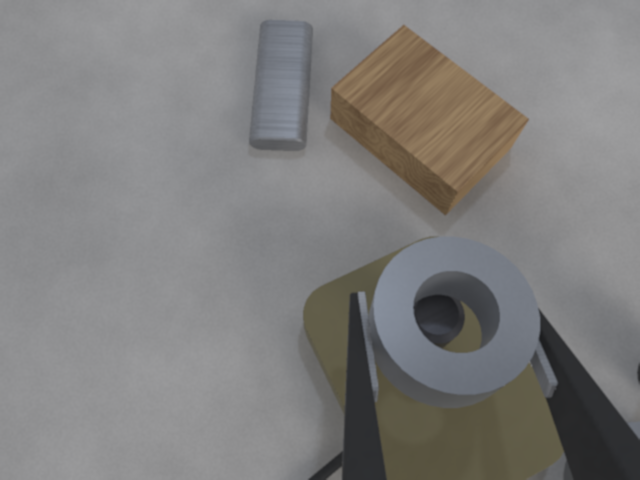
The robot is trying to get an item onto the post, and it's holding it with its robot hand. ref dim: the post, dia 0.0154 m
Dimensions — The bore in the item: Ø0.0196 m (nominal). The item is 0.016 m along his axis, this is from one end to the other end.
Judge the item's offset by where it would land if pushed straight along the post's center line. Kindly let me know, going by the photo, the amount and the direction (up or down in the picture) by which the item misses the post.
Down, 5.7 mm
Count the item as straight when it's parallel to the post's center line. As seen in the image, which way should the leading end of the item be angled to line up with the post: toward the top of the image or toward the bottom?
top
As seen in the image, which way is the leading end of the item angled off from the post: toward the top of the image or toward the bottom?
bottom
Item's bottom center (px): (442, 331)
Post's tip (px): (437, 312)
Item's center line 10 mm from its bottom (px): (451, 318)
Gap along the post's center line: 4.1 mm
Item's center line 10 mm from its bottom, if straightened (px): (450, 322)
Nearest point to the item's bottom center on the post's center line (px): (440, 309)
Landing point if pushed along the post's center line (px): (438, 334)
